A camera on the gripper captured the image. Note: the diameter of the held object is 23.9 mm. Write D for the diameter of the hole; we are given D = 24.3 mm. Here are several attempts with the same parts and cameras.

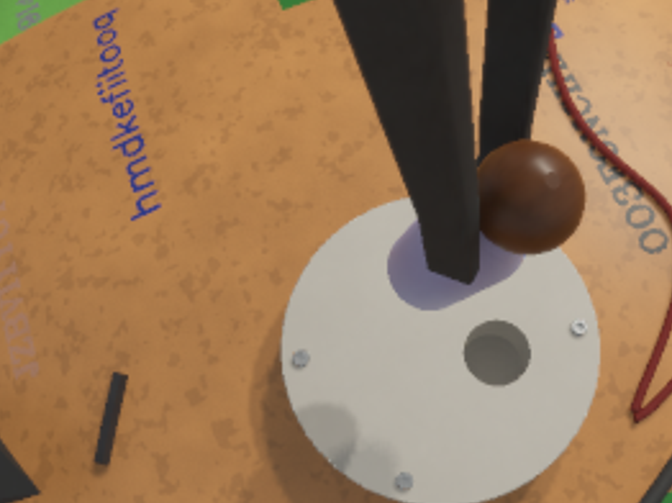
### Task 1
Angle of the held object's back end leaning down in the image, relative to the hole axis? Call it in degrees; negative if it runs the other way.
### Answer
7

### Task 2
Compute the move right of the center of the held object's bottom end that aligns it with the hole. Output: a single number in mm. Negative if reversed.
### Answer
25.3

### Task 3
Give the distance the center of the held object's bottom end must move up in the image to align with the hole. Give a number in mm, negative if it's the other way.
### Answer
-11.4
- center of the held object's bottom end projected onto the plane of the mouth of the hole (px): (426, 320)
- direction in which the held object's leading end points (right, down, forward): [-0.32, 0.09, 0.94]

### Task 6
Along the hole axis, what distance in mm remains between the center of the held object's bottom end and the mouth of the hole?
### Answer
Hard to tell from nearly end-on: probably 46 to 72 mm. A side view would settle it.

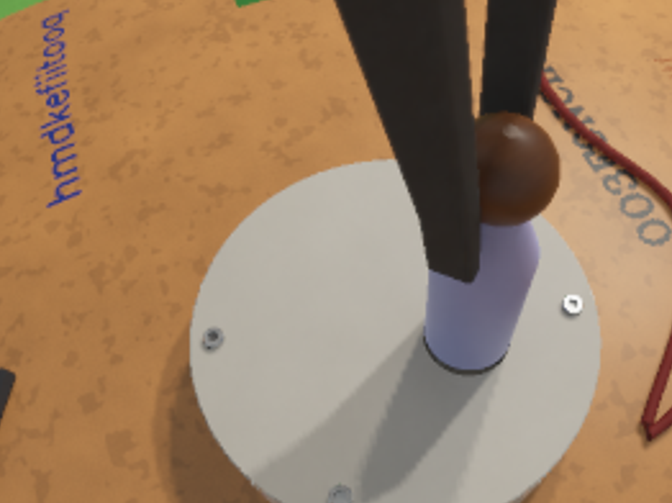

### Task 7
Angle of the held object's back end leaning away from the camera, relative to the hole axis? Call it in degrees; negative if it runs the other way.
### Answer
0

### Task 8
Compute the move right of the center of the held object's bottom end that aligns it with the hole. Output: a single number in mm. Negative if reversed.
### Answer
0.0

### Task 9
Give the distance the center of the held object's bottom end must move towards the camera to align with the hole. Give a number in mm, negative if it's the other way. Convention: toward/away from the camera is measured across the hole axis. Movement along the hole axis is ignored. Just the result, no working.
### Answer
0.0
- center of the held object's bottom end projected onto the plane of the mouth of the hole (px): (467, 334)
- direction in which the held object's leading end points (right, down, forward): [-0.09, 0.41, 0.91]
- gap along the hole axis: 3.0 mm
